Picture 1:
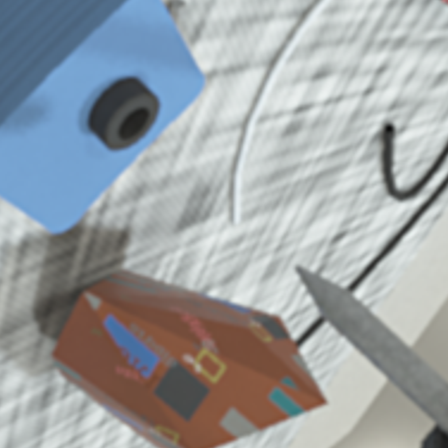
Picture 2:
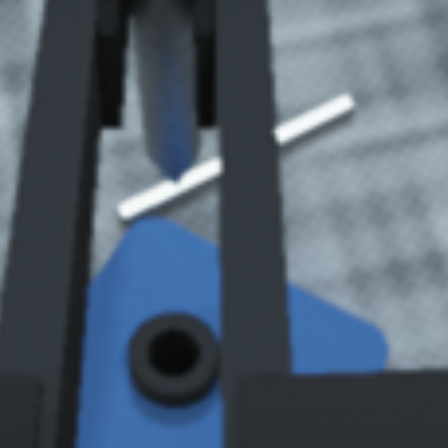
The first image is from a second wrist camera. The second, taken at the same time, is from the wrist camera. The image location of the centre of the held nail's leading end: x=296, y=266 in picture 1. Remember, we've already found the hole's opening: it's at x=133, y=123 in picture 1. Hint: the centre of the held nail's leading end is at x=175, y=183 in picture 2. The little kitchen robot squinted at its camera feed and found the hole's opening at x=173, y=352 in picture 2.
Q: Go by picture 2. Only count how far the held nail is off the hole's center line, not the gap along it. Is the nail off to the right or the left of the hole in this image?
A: The right
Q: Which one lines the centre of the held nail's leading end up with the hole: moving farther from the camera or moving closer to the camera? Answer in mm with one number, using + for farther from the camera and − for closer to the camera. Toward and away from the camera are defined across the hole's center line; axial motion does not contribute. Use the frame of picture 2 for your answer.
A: -6.3
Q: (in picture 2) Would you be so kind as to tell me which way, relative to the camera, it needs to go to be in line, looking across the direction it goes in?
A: Toward the camera
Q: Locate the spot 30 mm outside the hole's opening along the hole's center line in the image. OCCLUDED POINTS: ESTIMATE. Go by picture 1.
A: x=255, y=243
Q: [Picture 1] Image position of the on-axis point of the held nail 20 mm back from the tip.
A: x=388, y=353
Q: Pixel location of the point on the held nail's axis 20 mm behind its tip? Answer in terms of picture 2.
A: x=169, y=90
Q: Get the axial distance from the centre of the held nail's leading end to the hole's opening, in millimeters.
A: 35.3
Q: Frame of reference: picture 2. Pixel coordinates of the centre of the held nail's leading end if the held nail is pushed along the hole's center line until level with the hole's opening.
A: x=185, y=305
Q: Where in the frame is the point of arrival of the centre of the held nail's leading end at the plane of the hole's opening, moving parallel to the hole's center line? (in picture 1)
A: x=154, y=129
